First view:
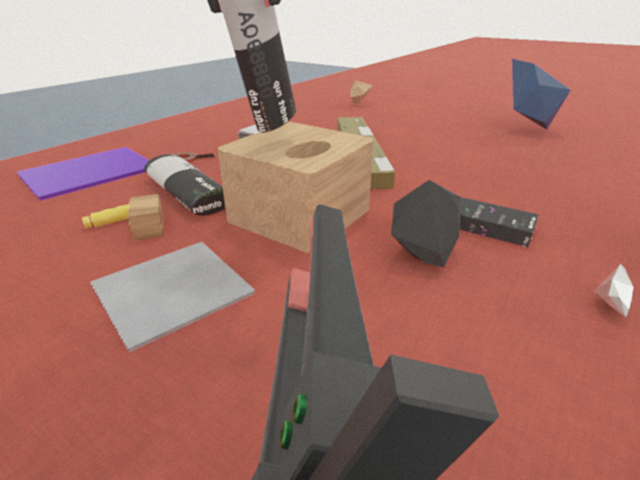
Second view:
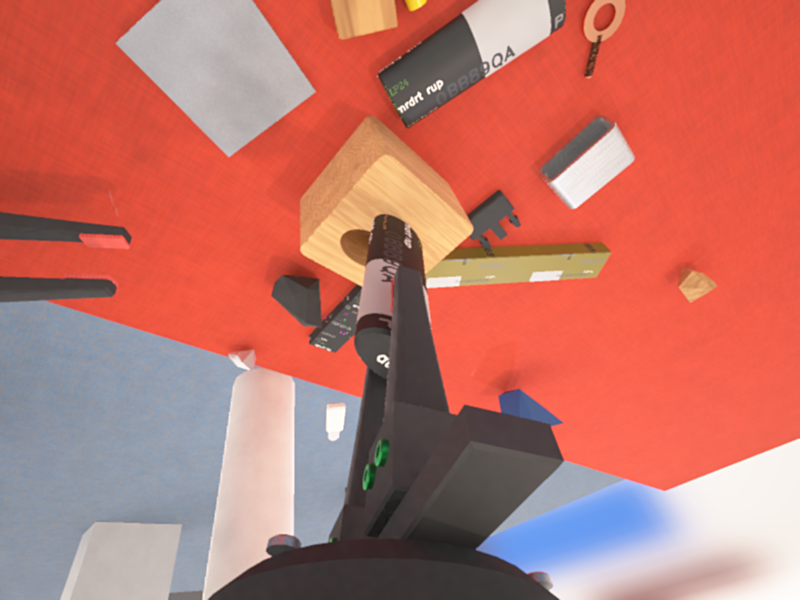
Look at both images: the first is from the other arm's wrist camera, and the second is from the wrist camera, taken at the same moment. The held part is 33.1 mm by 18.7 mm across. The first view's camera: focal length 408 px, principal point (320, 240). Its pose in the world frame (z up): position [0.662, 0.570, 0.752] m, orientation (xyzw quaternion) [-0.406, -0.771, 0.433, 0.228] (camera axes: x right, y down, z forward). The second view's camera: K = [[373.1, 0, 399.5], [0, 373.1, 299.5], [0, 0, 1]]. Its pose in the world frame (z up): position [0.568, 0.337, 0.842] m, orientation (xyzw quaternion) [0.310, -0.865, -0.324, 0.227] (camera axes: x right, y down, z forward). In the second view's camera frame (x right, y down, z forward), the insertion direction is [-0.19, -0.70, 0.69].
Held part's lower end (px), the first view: (277, 120)
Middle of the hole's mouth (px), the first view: (308, 149)
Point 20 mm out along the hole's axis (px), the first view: (308, 116)
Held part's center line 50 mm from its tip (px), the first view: (256, 37)
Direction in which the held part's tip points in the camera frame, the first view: [0.16, 0.71, 0.69]
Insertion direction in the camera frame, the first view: [0.00, 0.85, 0.52]
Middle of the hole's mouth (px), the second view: (368, 249)
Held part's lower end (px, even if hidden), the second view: (397, 237)
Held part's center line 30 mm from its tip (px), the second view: (397, 264)
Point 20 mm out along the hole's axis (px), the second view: (373, 272)
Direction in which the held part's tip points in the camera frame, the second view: [0.00, -0.57, 0.82]
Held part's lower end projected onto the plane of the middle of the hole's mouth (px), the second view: (392, 221)
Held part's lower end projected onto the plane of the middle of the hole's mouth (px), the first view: (278, 143)
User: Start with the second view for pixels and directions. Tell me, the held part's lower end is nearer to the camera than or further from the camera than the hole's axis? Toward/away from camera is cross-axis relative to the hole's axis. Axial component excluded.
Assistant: Nearer
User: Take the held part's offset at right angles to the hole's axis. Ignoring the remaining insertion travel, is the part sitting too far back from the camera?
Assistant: No.
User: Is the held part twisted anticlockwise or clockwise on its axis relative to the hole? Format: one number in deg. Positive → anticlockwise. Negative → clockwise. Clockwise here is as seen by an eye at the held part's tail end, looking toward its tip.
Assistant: -2
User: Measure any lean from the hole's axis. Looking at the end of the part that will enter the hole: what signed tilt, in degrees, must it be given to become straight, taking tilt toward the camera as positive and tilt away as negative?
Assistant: 13°
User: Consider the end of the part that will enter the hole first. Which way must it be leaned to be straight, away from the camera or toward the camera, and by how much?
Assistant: Toward the camera, 13°
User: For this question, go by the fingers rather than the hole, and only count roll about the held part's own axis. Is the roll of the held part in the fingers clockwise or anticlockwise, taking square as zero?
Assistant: Clockwise
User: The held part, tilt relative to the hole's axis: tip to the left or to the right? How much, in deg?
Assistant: Right, 9°
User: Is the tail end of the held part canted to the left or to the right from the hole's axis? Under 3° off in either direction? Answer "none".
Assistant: Left
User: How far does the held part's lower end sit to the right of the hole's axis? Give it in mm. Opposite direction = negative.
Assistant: +18
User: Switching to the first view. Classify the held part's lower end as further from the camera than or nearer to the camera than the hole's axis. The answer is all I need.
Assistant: Further
